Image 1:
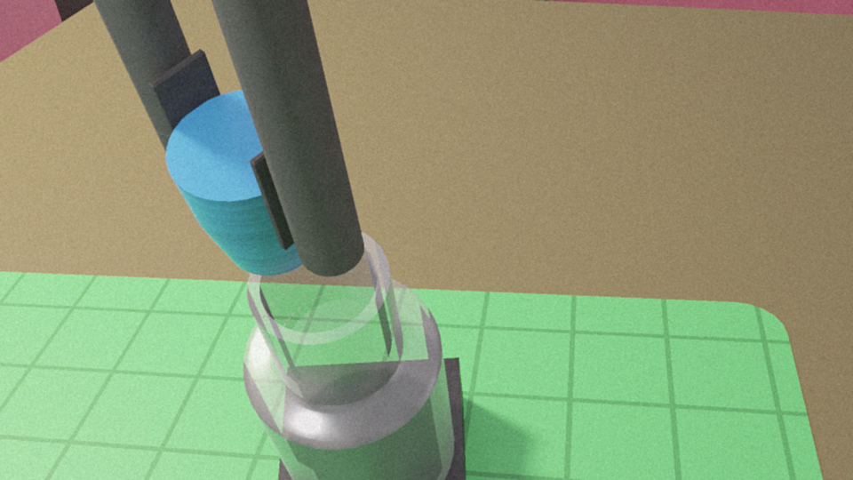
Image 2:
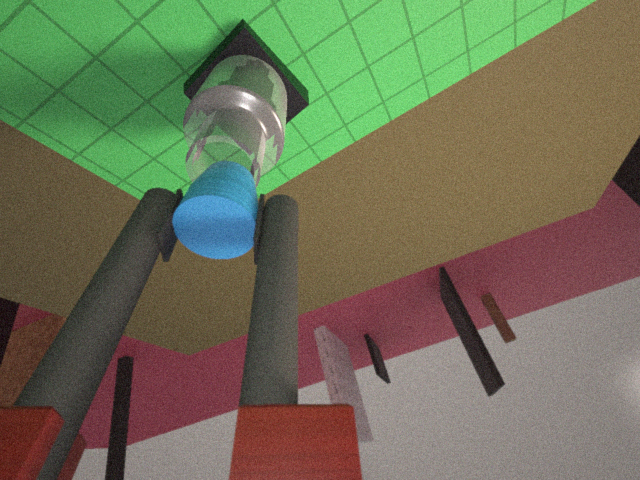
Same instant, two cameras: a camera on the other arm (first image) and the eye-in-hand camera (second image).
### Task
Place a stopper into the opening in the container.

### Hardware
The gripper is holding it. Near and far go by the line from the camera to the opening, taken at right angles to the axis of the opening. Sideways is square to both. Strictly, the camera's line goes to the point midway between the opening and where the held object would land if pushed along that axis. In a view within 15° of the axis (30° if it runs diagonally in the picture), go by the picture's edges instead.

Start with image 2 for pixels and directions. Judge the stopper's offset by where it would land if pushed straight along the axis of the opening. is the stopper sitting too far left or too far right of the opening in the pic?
too far right
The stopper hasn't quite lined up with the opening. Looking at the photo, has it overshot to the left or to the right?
It has overshot to the right.
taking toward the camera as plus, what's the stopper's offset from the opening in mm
+5.5 mm
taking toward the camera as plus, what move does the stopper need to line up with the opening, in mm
-5.5 mm
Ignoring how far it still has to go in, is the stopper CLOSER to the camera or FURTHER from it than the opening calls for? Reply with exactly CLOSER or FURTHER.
CLOSER
